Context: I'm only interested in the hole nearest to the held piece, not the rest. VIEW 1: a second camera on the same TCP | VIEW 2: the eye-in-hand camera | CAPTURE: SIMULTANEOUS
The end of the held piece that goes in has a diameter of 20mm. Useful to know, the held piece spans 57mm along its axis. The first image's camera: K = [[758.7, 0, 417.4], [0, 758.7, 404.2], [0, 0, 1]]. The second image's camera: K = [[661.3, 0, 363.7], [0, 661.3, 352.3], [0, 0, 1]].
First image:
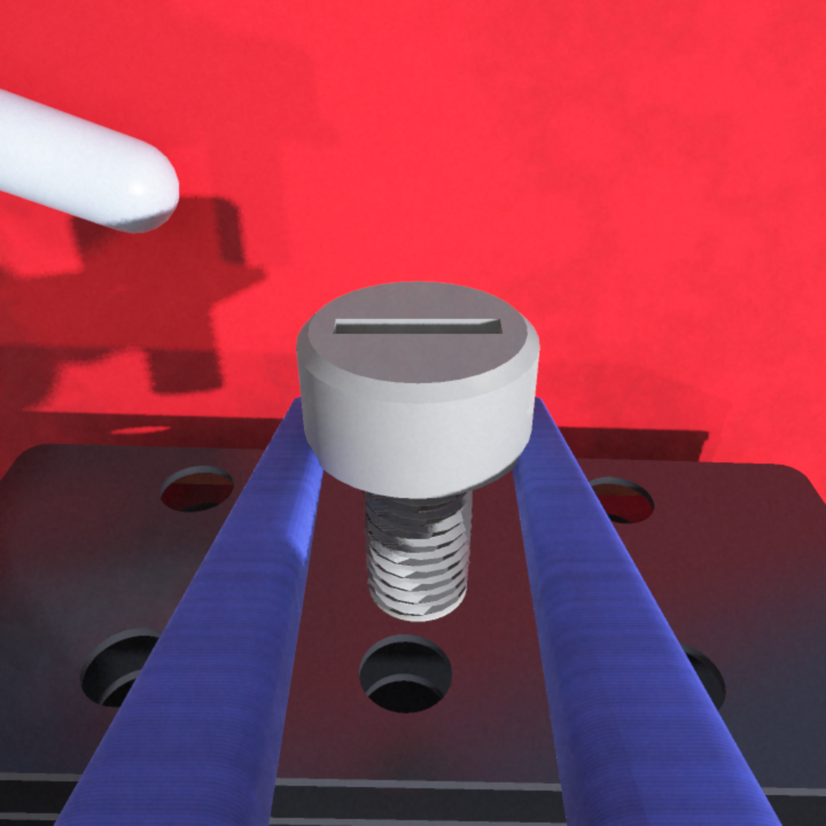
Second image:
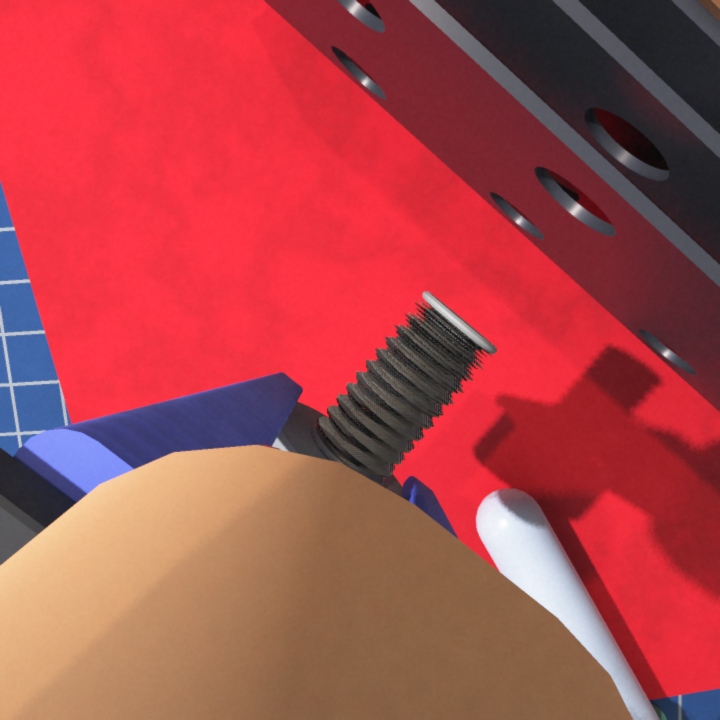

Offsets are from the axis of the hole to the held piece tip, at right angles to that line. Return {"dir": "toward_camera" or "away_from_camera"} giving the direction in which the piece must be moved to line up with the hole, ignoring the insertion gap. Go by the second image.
{"dir": "away_from_camera"}

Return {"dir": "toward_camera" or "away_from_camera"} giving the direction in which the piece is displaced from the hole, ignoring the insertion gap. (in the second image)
{"dir": "toward_camera"}

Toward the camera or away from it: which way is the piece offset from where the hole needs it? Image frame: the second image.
Toward

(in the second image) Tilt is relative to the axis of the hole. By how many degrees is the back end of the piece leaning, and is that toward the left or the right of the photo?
2°, toward the right.
